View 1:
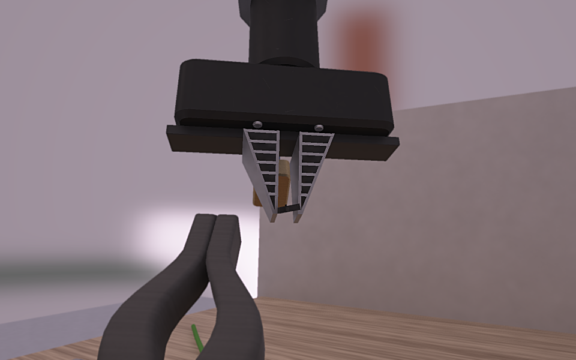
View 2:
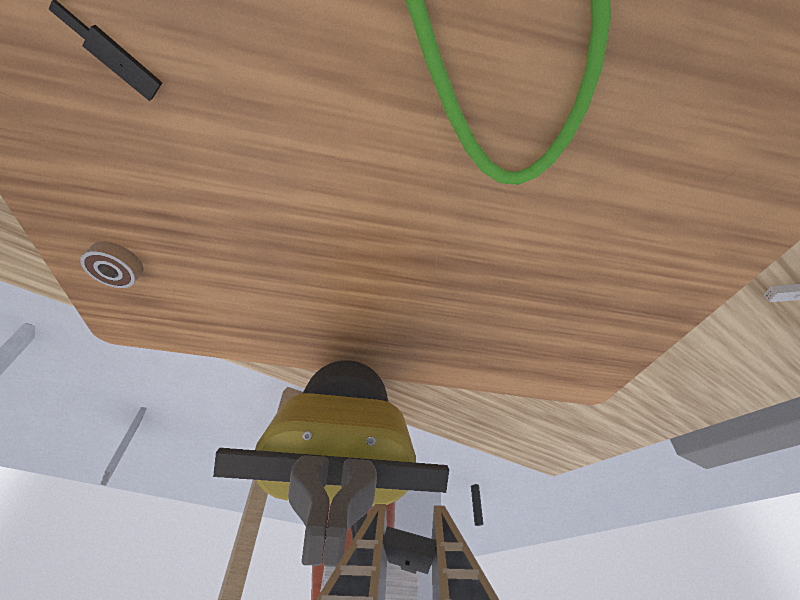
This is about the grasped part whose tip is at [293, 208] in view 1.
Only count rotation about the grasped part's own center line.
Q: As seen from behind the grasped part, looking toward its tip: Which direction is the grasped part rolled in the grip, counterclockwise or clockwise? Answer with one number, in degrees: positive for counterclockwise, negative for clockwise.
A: -12.2
